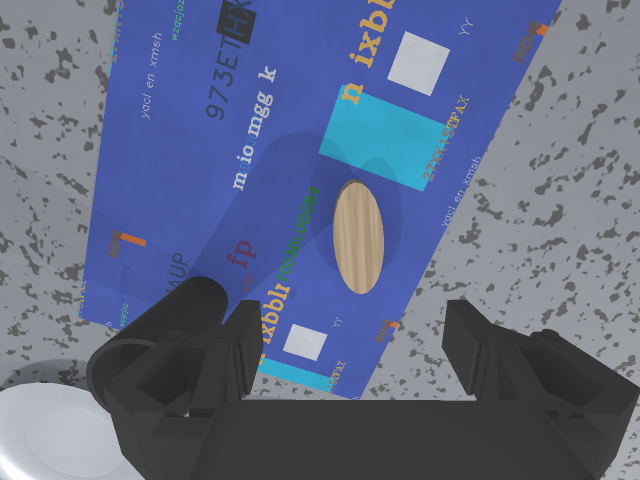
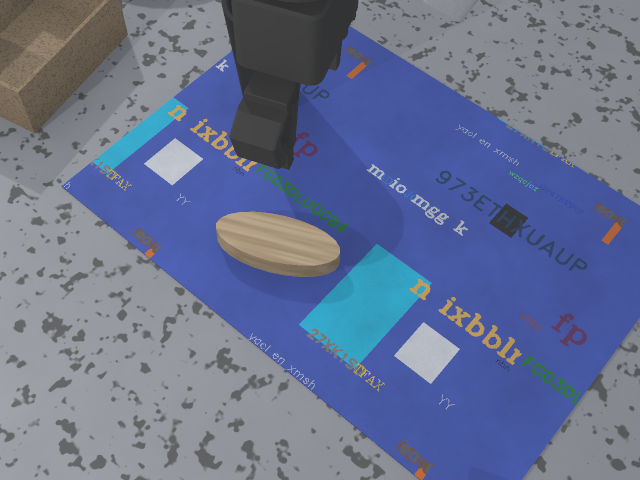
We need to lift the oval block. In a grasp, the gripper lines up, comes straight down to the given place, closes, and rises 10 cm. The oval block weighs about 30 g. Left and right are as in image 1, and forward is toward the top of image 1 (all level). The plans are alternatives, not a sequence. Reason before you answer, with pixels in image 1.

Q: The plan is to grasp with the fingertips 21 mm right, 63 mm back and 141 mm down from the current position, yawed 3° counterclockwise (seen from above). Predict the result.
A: Open fingertips: (320, 297) and (404, 293)
Their height above the table: 9 mm
Way in: clear.
The fingers overlap it by 8 mm from their tips.
They meet a corner or a slope.
That's too steep for friction to hold.
Answer: It slips out as the fingers close.

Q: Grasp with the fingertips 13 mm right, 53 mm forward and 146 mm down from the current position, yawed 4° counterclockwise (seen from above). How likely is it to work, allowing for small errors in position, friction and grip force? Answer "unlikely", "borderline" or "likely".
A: Open fingertips: (309, 161) and (405, 153)
Their height above the table: 3 mm
Way in: clear.
Between the pads: nothing. They close 6 mm to the side of it.
Answer: unlikely

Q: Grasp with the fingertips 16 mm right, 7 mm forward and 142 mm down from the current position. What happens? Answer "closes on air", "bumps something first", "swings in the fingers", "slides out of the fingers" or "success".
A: Open fingertips: (313, 218) and (405, 217)
Their height above the table: 7 mm
Way in: clear.
The fingers overlap it by 10 mm from their tips.
Width at the pads: 39 mm
Once gripped, the pads press on it head-on.
Weight: about 30 g
Center of mass: (357, 238), 17 mm horizontally from the middle of where it's gripped
The pads can hold that.
Answer: success

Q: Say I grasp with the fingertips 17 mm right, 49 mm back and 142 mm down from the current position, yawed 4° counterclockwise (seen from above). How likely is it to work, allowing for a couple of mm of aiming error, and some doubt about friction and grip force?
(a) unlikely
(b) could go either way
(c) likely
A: Open fingertips: (316, 282) and (401, 276)
Their height above the table: 7 mm
Way in: clear.
The fingers overlap it by 10 mm from their tips.
Width at the pads: 31 mm
Once gripped, the pads press on it about 20° from head-on.
Weight: about 30 g
Center of mass: (357, 238), 37 mm horizontally from the middle of where it's gripped
The pads can hold that.
Answer: c

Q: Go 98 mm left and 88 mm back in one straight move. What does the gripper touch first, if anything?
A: Path of the gripper's tip: (352, 323) to (149, 472)
Height above the table: 149 mm to 149 mm
Nothing is in the way.
Answer: Nothing

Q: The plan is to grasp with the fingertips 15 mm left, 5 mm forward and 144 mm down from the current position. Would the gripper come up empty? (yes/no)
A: Open fingertips: (276, 219) and (366, 218)
Their height above the table: 5 mm
Way in: a finger hits the oval block at (369, 234).
Answer: yes
